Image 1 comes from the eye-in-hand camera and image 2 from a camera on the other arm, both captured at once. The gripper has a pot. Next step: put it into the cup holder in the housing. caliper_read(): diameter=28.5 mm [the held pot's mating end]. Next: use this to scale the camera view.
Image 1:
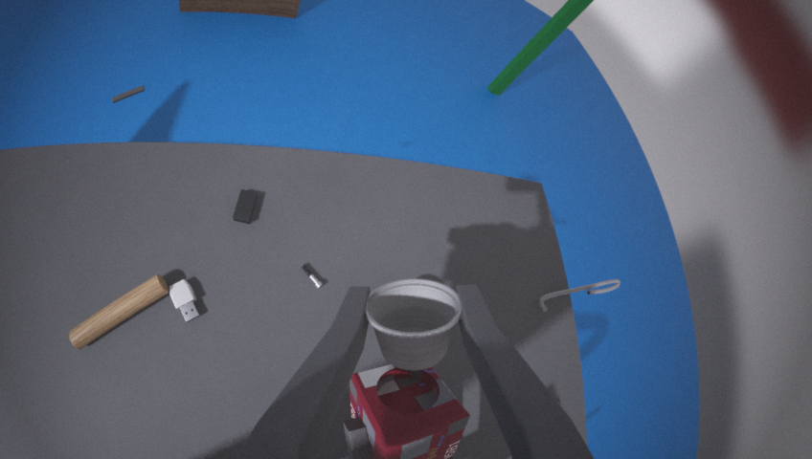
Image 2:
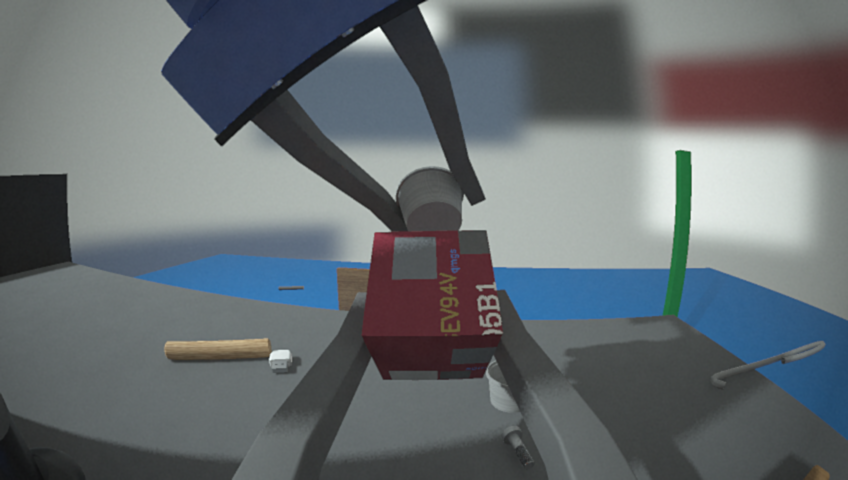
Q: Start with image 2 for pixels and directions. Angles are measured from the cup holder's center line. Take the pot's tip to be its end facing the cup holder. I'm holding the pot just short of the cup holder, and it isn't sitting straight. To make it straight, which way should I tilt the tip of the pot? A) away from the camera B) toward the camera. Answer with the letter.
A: A
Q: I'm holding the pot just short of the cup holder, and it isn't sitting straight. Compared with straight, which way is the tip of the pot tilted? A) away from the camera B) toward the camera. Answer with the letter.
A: B
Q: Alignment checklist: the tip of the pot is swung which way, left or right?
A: right
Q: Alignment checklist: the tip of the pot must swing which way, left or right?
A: left
